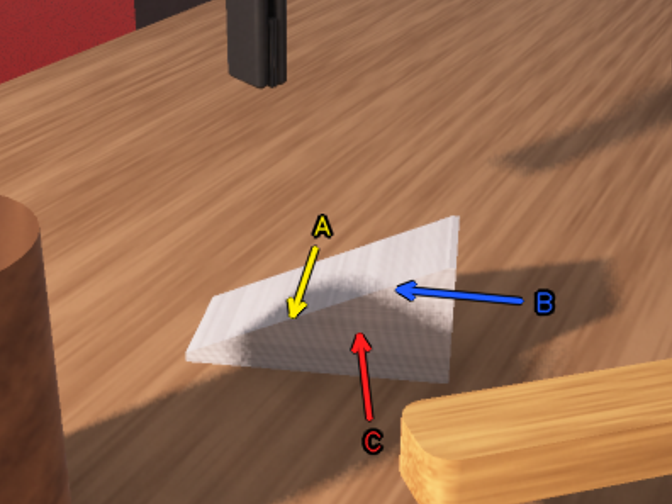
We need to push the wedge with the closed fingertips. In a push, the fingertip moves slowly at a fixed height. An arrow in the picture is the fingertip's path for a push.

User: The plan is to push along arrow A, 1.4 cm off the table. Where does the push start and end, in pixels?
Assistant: From [315, 248] to [292, 315]

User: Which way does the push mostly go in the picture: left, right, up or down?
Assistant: down

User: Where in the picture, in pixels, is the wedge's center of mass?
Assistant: [359, 308]

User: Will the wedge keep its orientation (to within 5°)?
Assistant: No
